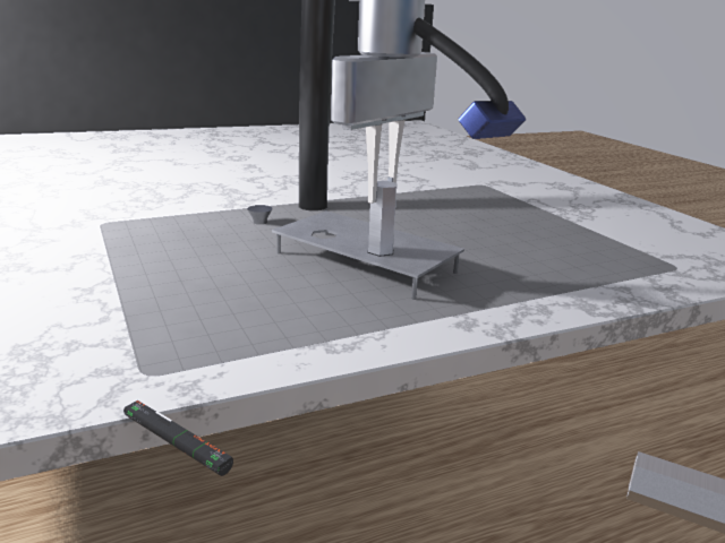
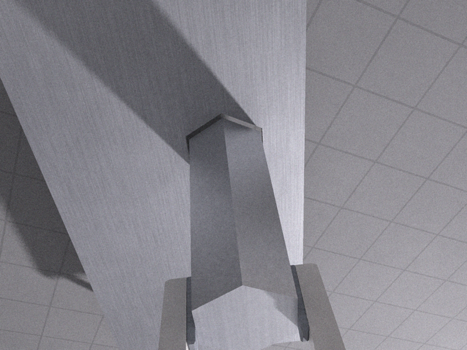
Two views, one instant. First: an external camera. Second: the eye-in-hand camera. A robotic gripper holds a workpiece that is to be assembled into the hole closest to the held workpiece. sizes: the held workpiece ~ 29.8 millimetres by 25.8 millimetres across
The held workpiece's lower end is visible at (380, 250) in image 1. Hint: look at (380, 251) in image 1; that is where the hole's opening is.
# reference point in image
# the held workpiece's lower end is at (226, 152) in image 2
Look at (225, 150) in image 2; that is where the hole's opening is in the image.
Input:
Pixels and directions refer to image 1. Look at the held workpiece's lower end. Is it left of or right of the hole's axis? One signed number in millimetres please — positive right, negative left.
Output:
-0.1
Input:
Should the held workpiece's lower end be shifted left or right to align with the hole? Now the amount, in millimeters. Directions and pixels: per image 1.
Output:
0.1 mm right
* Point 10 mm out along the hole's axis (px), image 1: (381, 242)
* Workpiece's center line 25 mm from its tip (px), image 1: (381, 228)
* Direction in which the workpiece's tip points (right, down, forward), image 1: [-0.04, 0.92, 0.40]
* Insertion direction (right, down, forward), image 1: [-0.04, 0.92, 0.40]
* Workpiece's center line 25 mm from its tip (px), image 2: (231, 195)
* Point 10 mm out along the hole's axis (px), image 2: (227, 166)
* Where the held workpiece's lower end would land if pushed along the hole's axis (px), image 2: (226, 150)
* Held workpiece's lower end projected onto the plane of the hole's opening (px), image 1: (380, 251)
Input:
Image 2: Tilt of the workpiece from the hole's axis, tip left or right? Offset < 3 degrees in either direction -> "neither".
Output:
neither
